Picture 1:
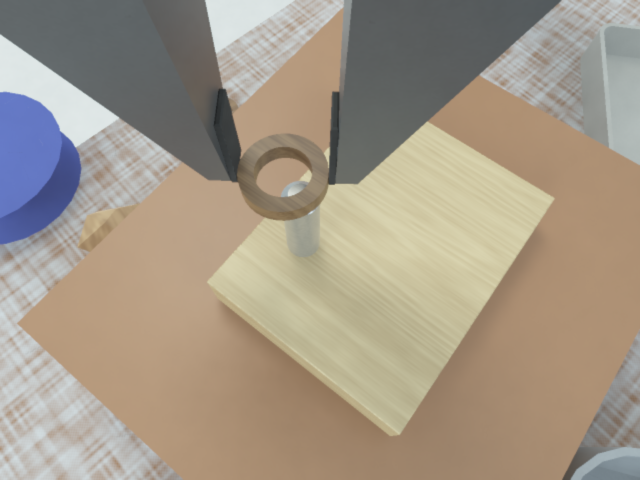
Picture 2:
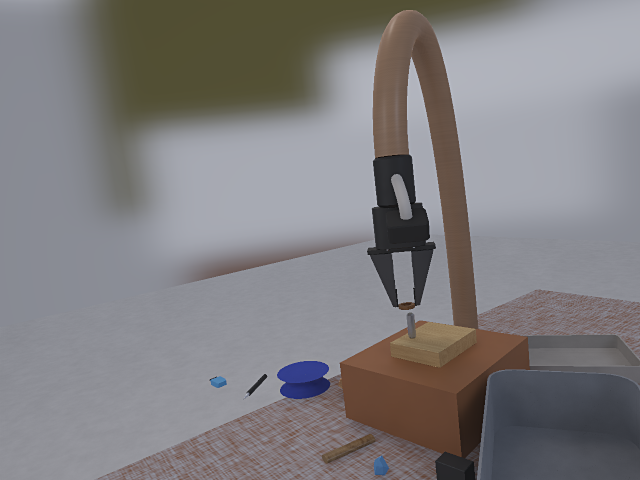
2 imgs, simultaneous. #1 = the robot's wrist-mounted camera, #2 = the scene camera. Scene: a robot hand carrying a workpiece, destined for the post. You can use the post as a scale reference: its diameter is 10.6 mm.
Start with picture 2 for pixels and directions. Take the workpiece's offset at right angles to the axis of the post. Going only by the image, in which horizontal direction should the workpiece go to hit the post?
Rightward
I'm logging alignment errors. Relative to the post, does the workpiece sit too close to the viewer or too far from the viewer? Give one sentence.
It sits too close to the viewer.
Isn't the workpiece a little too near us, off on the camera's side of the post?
Yes
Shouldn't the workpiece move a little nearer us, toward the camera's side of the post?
No
